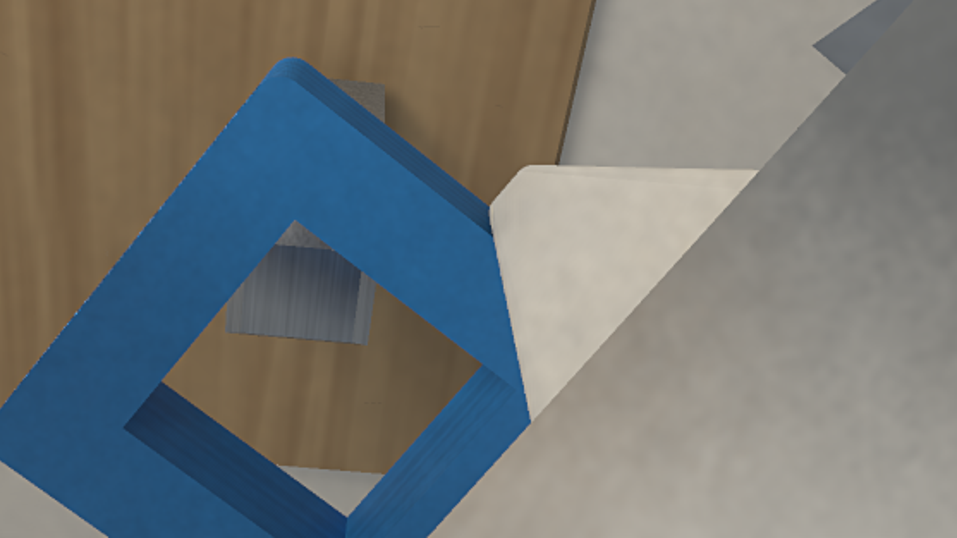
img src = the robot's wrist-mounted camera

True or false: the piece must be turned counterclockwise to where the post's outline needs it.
True

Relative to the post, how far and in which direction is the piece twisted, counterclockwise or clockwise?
It's twisted 32° clockwise.

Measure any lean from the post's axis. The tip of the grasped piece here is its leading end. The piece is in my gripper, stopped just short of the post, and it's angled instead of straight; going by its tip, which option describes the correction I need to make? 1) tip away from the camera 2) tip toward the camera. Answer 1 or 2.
2

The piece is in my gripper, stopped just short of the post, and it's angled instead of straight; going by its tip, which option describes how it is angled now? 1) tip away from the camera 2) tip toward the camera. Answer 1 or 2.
1

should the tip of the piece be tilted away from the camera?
no

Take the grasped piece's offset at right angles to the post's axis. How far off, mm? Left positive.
-3.4 mm

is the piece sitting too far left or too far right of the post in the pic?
too far right

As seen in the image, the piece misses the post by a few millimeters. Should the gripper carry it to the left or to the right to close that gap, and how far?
To the left, 3.4 mm

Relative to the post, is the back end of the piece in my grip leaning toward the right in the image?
No

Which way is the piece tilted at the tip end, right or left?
Right

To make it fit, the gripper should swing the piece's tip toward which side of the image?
Left

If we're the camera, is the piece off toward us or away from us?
toward us

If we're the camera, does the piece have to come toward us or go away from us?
away from us
